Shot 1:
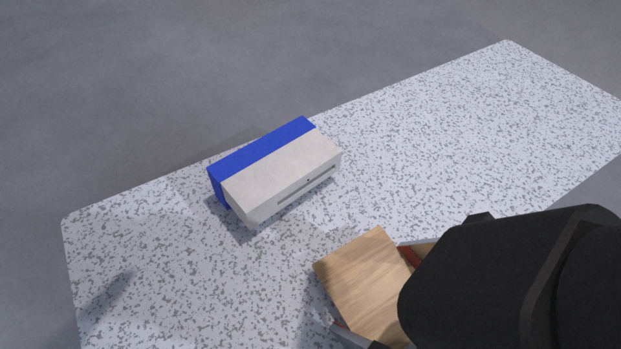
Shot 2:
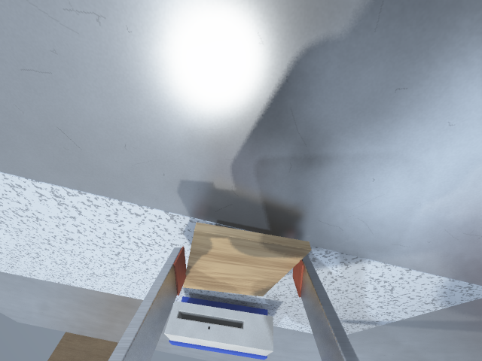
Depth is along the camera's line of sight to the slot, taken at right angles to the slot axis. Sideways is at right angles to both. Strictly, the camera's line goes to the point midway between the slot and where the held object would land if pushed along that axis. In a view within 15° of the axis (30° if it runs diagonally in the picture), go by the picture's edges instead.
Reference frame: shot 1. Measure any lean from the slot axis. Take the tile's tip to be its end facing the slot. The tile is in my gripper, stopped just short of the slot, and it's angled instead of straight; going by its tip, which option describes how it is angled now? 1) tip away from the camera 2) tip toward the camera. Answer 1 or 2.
1
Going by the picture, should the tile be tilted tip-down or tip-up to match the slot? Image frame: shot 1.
tip-down
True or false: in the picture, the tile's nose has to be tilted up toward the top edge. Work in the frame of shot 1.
False
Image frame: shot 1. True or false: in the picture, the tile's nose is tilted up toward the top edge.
True
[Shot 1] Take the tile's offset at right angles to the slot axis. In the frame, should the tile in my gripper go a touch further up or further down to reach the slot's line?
up
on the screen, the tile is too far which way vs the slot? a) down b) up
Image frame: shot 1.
a
